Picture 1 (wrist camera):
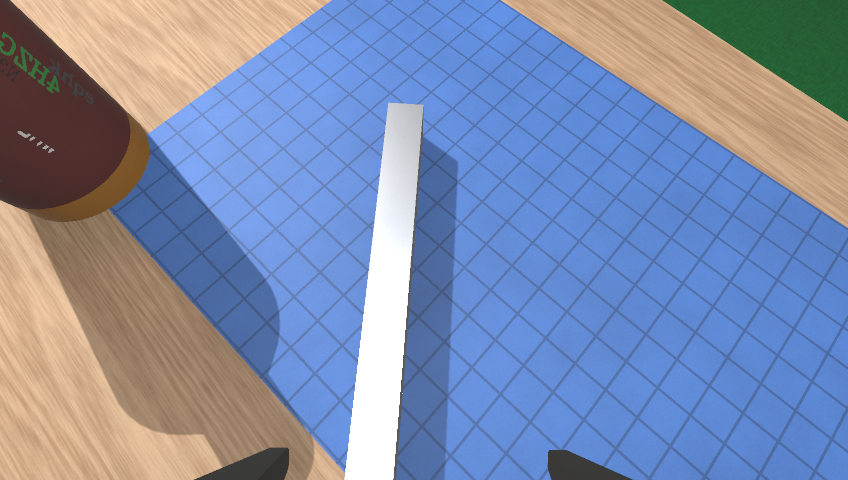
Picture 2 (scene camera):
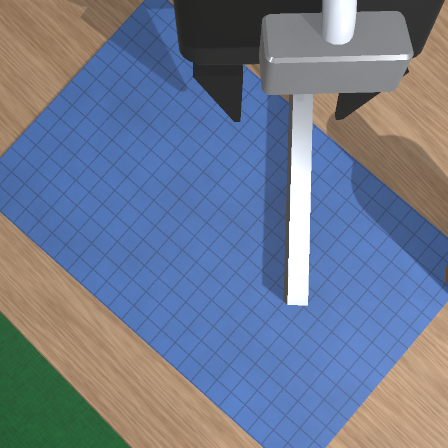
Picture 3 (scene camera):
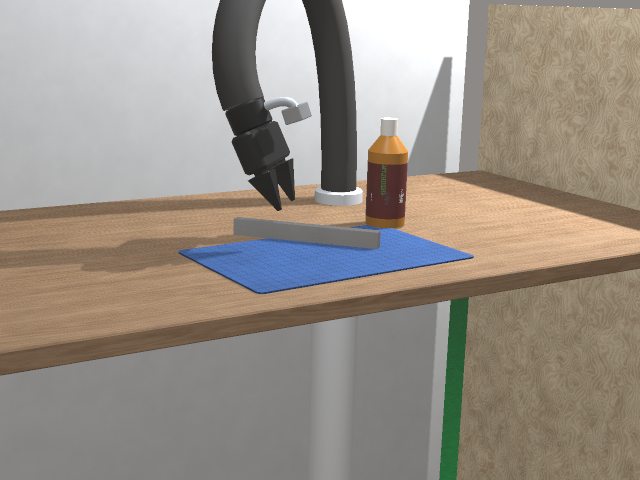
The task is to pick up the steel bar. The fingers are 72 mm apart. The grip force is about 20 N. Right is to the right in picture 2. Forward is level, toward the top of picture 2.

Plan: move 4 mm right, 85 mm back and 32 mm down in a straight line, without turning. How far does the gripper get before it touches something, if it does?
All the way
